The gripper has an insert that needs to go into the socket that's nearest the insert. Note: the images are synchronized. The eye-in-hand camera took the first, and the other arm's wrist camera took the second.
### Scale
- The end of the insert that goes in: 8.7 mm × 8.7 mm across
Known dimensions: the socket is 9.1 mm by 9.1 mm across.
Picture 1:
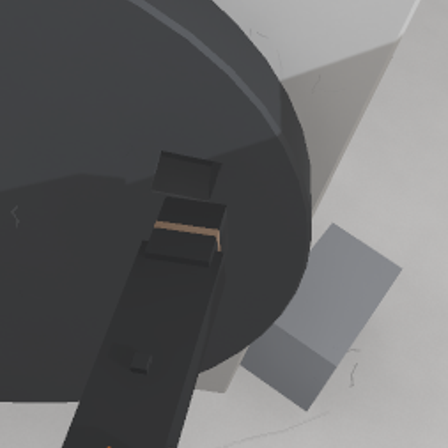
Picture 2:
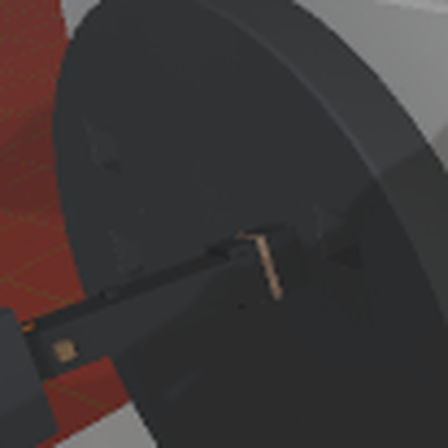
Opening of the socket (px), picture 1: [185, 177]
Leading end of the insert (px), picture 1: [198, 220]
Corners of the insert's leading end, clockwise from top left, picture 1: [167, 196], [225, 204], [227, 243], [172, 235]
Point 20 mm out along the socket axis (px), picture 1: [173, 284]
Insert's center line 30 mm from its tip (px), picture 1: [137, 401]
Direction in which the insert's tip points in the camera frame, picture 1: [0.19, -0.73, 0.66]
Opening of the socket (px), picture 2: [339, 238]
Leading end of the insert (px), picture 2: [291, 252]
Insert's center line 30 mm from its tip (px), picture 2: [97, 326]
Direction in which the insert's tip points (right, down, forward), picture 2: [0.87, -0.31, 0.38]
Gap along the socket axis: 10 mm
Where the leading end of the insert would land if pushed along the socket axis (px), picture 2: [345, 225]
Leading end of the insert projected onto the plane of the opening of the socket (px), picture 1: [203, 168]
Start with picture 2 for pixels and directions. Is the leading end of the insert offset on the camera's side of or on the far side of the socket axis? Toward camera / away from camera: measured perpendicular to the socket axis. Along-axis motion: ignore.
Camera's side
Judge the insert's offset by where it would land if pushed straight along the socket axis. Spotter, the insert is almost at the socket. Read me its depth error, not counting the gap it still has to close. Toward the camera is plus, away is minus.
+3 mm
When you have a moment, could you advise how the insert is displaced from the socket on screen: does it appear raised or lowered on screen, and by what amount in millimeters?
Raised, 1 mm
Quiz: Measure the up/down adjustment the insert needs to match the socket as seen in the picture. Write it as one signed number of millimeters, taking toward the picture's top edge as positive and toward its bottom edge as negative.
-1 mm
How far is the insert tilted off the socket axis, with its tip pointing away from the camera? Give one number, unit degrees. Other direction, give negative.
-9
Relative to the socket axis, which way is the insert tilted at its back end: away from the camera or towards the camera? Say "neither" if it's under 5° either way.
Away
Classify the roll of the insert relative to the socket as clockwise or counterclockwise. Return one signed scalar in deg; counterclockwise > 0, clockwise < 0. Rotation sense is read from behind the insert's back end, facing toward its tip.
16
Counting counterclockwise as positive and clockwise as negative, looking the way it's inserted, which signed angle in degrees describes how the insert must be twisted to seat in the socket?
-16°
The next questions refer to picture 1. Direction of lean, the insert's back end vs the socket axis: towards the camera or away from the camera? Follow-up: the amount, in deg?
Towards, 1°
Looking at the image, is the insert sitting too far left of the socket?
No
